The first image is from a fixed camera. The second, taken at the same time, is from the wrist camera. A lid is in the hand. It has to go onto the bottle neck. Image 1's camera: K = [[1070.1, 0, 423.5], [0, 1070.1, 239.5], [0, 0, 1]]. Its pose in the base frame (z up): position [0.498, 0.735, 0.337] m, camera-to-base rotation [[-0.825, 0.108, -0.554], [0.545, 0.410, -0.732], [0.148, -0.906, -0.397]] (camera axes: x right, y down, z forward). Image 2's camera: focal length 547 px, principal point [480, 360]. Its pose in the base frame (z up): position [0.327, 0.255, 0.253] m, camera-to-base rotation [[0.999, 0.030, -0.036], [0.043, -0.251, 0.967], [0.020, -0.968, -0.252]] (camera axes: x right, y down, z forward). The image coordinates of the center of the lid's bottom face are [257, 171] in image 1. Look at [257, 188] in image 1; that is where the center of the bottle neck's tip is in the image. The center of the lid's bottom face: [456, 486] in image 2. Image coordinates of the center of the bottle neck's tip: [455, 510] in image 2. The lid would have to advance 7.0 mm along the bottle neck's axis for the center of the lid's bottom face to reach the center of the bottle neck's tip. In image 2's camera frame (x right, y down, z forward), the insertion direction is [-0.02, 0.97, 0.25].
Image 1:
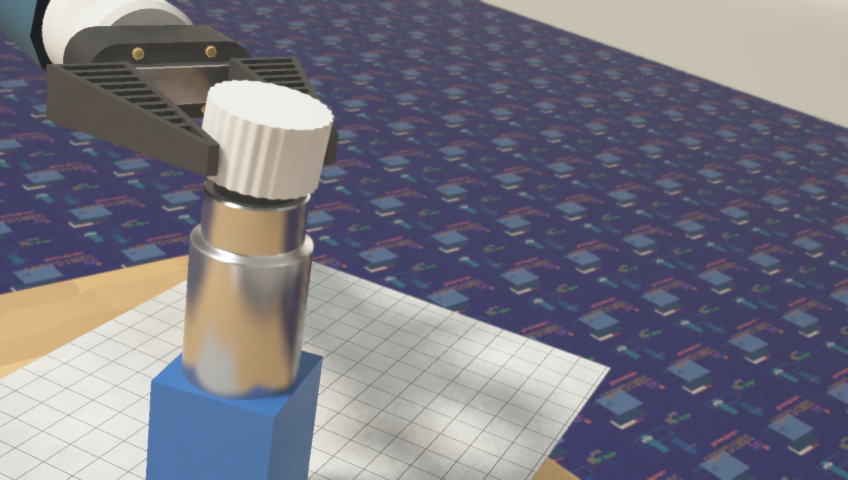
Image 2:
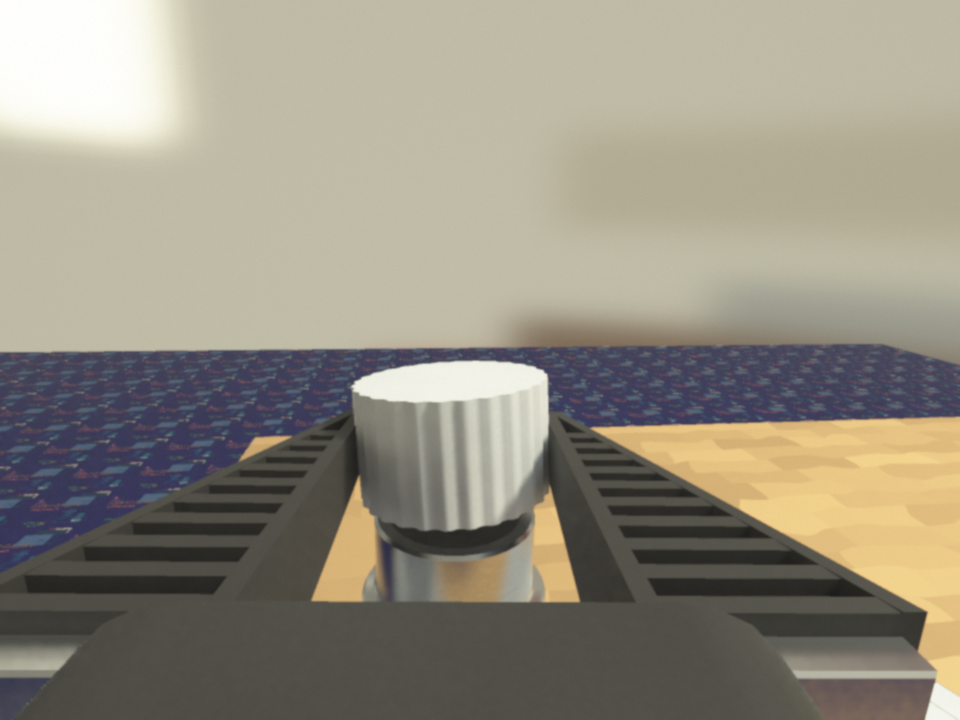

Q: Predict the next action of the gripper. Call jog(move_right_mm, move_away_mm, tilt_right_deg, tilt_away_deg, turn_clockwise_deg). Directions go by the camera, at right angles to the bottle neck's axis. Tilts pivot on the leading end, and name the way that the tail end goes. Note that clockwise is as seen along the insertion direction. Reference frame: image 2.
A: jog(-0.2, 0.3, 4, -5, 0)
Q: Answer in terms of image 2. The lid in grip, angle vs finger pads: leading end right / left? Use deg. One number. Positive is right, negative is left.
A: 4
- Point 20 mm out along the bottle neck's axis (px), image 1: [261, 140]
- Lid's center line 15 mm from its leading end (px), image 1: [265, 136]
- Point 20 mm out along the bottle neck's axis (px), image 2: [455, 438]
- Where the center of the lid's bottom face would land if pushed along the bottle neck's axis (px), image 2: [456, 510]
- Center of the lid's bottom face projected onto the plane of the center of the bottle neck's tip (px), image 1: [256, 188]
